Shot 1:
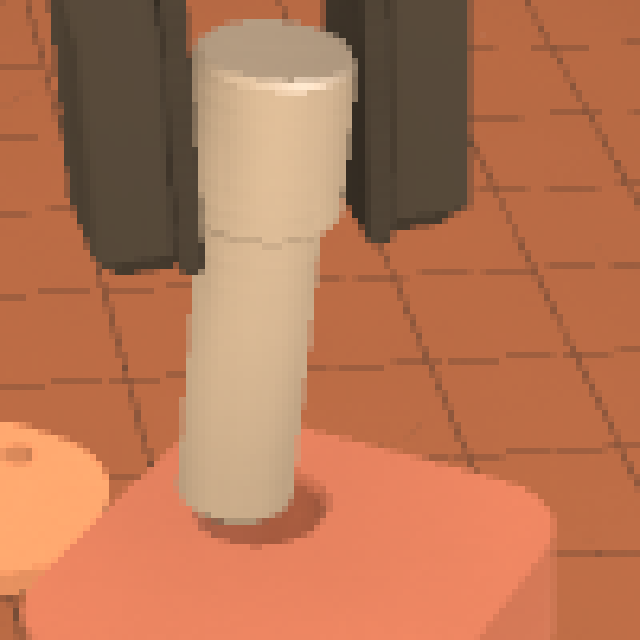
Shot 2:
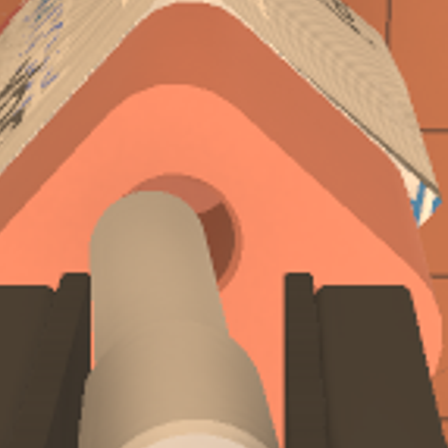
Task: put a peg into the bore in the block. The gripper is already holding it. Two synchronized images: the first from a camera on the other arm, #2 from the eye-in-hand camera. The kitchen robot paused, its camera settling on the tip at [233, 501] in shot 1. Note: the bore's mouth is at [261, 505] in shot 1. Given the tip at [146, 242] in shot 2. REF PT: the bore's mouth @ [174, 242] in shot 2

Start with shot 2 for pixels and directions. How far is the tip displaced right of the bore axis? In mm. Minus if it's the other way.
-2

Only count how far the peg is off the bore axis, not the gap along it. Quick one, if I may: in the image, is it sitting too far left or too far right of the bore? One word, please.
left
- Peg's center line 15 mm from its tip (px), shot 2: [160, 334]
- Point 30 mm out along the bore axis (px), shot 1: [240, 152]
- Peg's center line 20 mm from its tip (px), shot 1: [255, 269]
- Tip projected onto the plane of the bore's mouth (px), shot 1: [234, 508]

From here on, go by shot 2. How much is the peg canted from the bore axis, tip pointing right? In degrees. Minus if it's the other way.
-8

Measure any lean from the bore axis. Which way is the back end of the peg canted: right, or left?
It's canted right.
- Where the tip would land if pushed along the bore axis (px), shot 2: [147, 239]

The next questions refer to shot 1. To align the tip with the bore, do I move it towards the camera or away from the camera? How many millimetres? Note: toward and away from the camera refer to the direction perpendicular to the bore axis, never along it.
0 mm
